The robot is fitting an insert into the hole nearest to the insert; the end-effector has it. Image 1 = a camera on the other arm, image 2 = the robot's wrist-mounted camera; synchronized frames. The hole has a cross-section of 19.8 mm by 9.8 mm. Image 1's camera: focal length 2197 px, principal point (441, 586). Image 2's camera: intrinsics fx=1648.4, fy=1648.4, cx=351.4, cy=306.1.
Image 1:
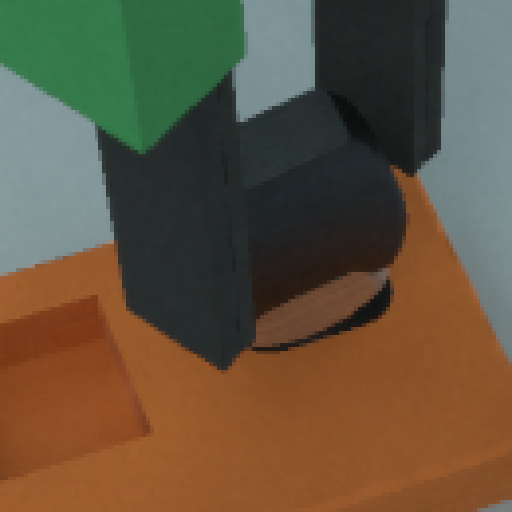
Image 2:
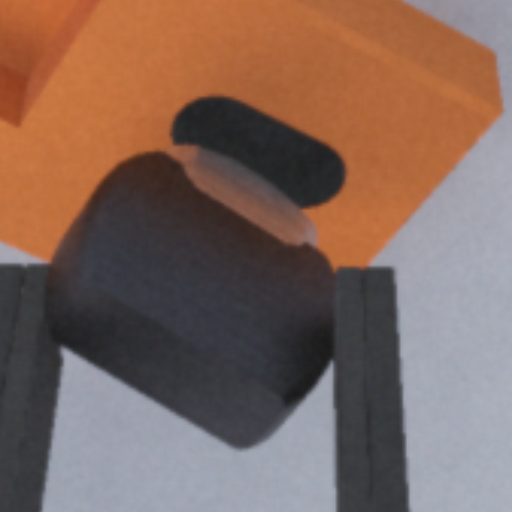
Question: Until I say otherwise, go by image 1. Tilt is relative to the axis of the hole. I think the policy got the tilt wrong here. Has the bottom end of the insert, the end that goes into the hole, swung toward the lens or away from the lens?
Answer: away
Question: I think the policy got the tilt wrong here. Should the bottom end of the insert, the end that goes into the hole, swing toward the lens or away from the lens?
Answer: toward
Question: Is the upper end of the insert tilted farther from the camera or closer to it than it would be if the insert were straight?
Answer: closer
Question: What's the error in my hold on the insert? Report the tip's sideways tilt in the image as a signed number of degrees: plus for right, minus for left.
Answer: 13°
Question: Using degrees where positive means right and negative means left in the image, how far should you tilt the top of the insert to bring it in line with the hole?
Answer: 13°
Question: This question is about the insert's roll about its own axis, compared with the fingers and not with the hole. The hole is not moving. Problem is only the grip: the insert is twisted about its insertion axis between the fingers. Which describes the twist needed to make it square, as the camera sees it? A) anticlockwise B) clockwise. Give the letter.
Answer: A
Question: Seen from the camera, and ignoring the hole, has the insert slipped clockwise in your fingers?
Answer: Yes
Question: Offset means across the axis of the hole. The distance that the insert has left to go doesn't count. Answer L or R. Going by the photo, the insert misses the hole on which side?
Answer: R
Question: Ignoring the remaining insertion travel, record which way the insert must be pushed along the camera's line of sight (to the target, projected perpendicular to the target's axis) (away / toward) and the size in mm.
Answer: Away, 2.9 mm
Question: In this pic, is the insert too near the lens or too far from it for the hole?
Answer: Too near
